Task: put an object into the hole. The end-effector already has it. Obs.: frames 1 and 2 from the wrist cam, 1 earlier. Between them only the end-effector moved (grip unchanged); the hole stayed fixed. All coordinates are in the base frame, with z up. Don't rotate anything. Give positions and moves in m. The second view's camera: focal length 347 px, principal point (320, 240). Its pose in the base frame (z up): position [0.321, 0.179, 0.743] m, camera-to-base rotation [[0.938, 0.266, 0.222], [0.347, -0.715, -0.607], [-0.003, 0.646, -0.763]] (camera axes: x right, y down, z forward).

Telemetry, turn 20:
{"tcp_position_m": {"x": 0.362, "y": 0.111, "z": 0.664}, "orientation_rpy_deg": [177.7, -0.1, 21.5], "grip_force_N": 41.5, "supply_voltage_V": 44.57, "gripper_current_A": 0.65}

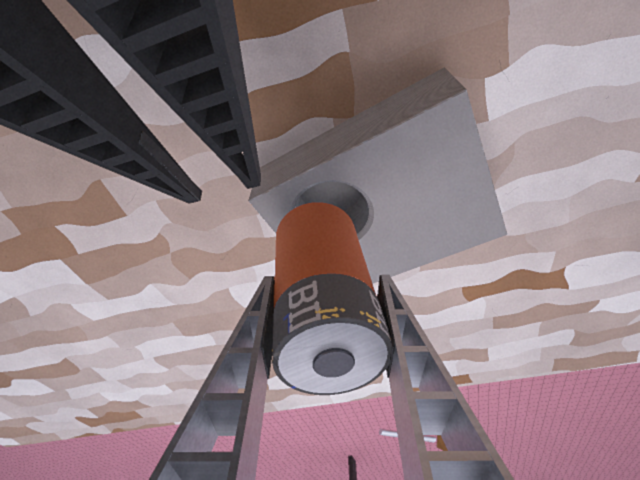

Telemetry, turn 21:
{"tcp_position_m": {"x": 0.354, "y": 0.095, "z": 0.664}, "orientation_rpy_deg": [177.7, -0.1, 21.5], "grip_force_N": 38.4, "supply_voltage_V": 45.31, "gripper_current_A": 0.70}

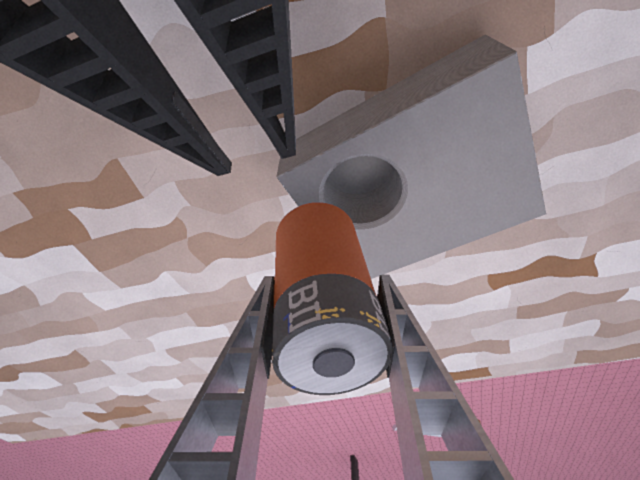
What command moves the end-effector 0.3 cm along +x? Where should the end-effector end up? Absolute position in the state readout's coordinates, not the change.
{"x": 0.357, "y": 0.095, "z": 0.664}
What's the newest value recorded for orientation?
[177.7, -0.1, 21.5]
